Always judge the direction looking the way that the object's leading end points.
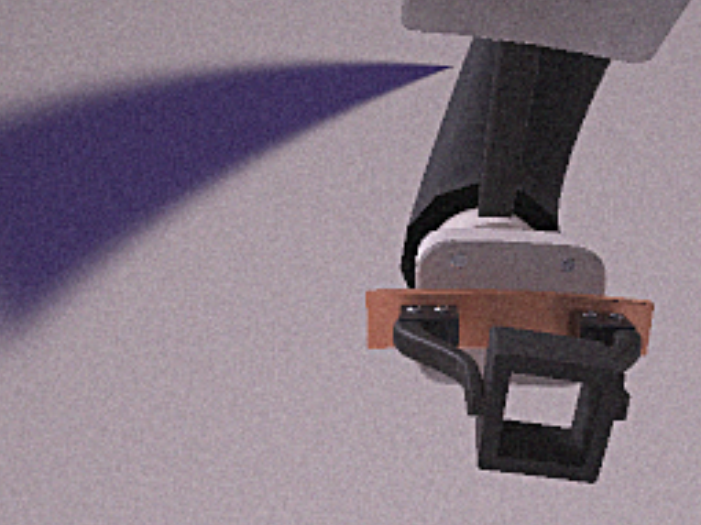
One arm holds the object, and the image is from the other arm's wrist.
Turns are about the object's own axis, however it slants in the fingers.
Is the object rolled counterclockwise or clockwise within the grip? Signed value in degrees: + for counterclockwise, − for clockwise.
6
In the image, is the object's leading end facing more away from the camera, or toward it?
Toward
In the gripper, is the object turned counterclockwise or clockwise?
Counterclockwise
